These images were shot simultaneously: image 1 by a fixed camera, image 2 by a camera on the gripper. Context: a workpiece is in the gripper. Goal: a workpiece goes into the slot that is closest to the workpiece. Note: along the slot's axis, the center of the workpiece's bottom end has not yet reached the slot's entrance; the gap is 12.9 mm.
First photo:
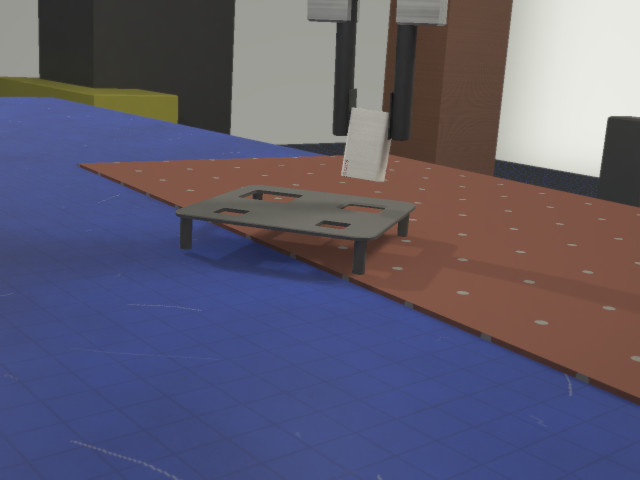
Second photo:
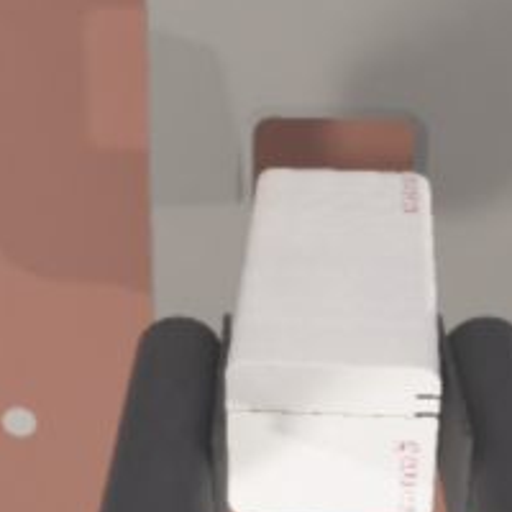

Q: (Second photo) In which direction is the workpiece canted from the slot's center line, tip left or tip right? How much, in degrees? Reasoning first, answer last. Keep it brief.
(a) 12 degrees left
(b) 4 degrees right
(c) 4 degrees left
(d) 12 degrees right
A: Tip at x=341, y=242
30 mm back along its center line: x=330, y=445
If it were straight, that would be at x=352, y=404
The difference has a component of 23.9 px left
At about 12.39 px/mm, that's 23.9 / 12.39 = 1.9 mm
Its back end leans asin(1.9 / 30) = 4° that way, so its tip points right
Answer: b

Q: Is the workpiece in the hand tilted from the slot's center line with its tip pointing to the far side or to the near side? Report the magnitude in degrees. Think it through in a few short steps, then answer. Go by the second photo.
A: If it were straight, the workpiece would be seen about 26° from end-on
It's seen about 33° from end-on
Its back end leans 33 - 26 = 7° to the far side, so its tip points to the near side
Answer: 7 degrees to the near side

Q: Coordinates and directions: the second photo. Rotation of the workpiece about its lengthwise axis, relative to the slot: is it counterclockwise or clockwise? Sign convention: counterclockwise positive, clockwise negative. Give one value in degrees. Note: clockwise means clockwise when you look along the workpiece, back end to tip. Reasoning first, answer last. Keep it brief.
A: Across its tip, its midline runs from x=258, y=240 to x=425, y=245
Matched to the slot, that would run from x=258, y=238 to x=425, y=247
So it's rolled about 1° counterclockwise
Answer: 1

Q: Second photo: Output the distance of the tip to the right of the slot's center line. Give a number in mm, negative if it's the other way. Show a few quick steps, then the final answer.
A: Tip at x=341, y=242, slot at x=330, y=195
Gap along the axis ≈ 12.9 mm
Pushed straight in, it lands at x=338, y=192
Its miss has a component of 7.7 px right
Scale that way ≈ 9.02 px/mm
Offset = 7.7 / 9.02 = 0.9 mm
Answer: 0.9

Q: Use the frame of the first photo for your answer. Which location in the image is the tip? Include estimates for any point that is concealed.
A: x=362, y=178

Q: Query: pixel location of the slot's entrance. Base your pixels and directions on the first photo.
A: x=362, y=207

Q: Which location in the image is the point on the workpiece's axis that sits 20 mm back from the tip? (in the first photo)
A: x=370, y=134

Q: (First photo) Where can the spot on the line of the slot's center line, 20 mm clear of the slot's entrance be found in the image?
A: x=366, y=163

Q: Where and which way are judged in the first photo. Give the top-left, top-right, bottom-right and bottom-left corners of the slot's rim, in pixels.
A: x=338, y=208, x=349, y=201, x=386, y=206, x=376, y=212

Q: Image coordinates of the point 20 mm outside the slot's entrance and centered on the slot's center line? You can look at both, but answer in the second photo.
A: x=335, y=277

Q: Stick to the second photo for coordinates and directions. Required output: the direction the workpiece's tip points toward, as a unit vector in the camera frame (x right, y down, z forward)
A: [0.07, -0.53, 0.85]

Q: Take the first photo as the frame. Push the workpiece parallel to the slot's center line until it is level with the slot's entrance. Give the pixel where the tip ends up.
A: x=360, y=207

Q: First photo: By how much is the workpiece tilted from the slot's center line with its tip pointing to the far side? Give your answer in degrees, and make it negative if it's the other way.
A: -7

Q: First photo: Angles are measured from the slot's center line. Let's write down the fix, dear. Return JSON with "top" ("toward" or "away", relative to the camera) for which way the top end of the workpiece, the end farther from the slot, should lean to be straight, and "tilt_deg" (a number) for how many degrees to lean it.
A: {"top": "toward", "tilt_deg": 7}
